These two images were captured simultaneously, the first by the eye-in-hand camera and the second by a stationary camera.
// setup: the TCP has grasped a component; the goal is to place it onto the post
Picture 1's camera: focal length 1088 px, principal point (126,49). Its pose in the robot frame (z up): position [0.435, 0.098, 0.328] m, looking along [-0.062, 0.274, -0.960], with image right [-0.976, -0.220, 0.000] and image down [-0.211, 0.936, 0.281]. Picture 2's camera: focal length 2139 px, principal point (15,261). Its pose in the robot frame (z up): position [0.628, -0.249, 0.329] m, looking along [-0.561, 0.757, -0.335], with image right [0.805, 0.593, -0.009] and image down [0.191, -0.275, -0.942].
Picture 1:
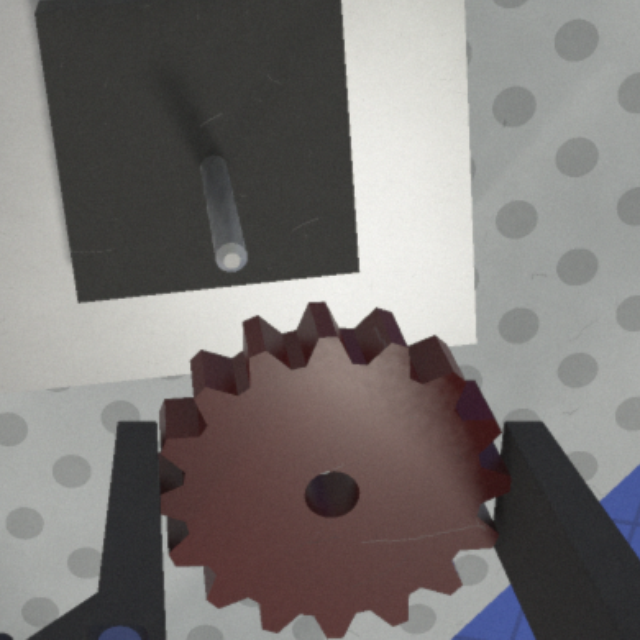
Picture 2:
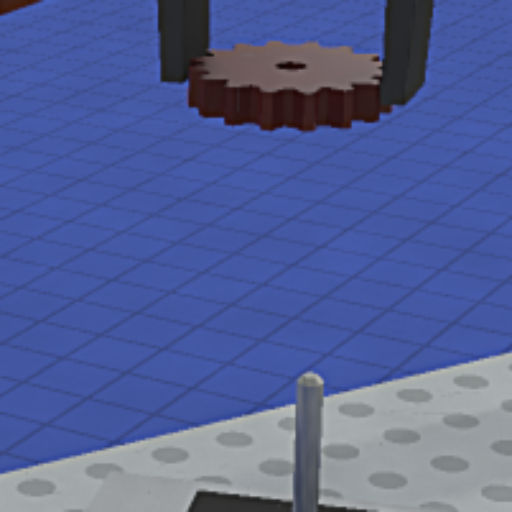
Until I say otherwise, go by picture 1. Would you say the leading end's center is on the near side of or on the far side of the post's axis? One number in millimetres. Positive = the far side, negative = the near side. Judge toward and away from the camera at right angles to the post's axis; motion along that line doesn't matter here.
-4.7
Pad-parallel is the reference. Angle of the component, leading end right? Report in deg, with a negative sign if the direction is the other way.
0
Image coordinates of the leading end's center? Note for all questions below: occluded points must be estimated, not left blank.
(320,451)
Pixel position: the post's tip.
(232,261)
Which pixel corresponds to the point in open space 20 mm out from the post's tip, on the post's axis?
(241,309)
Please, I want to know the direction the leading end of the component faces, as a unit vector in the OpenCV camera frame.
[0.00, -0.28, 0.96]
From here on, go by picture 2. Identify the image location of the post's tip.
(310,375)
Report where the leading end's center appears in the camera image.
(289,103)
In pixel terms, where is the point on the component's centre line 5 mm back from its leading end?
(290,83)
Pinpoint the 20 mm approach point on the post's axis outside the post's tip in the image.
(313,301)
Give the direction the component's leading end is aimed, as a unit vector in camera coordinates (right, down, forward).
[0.01, 0.94, 0.33]
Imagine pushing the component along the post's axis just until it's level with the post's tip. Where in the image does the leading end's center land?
(280,380)
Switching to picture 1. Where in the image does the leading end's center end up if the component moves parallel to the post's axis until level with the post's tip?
(261,233)
